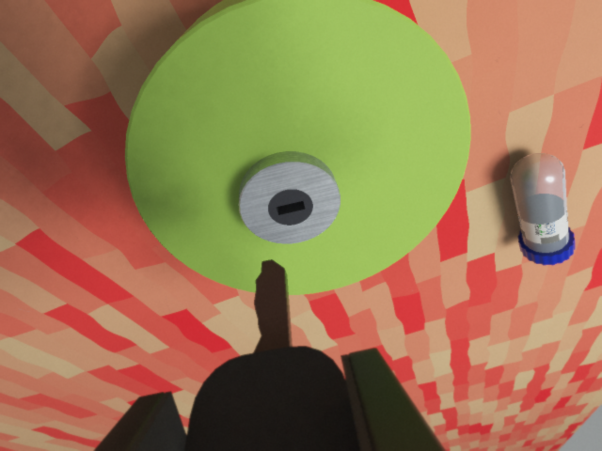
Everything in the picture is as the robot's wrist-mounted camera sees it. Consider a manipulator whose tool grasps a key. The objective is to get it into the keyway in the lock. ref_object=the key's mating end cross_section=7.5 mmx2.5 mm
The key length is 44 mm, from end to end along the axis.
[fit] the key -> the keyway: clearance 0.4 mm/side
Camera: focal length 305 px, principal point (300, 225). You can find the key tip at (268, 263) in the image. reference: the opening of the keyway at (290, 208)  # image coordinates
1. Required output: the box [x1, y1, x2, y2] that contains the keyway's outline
[275, 200, 305, 215]
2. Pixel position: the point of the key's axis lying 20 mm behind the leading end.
(270, 355)
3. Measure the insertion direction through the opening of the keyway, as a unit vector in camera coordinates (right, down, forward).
[-0.12, -0.65, 0.75]
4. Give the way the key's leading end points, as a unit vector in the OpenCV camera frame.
[-0.09, -0.69, 0.72]
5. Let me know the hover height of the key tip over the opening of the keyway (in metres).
0.0265 m
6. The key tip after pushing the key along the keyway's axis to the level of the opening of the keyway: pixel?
(264, 193)
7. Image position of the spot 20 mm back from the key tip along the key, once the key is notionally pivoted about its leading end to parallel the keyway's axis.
(272, 352)
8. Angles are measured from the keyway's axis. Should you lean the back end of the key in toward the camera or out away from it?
toward
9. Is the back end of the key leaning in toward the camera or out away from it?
away
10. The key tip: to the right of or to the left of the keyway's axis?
Left
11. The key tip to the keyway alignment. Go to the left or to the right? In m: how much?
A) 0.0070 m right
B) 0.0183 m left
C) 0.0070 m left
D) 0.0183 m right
A
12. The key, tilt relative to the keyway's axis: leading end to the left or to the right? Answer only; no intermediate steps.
Right
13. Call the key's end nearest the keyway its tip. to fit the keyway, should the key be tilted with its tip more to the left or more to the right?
left
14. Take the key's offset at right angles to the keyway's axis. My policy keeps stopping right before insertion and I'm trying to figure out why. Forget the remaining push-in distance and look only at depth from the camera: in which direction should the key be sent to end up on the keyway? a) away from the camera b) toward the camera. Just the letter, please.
a
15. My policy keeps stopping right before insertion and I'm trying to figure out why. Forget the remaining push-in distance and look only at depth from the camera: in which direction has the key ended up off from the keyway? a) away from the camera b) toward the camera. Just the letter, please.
b
